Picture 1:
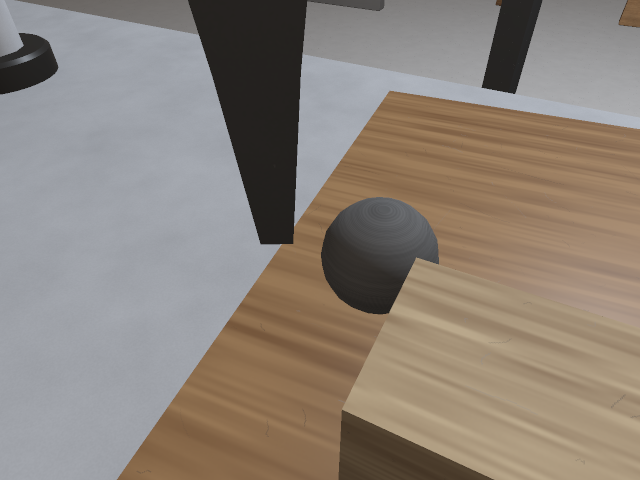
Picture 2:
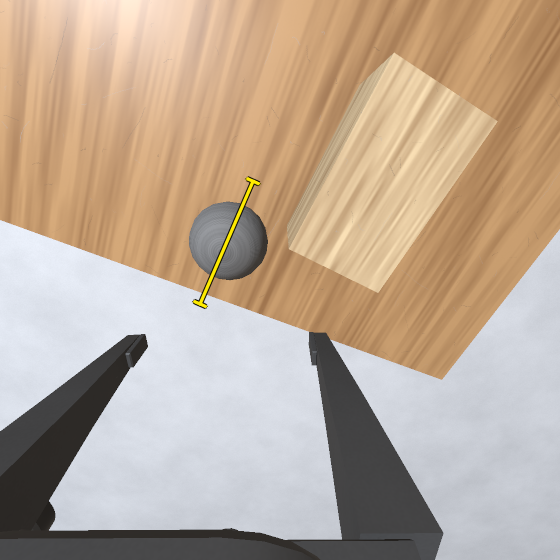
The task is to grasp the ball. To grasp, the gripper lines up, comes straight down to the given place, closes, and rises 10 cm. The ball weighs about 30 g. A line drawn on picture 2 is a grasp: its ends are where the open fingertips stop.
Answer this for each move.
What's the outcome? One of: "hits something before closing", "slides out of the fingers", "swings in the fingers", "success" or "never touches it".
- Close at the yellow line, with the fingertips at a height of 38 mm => slides out of the fingers
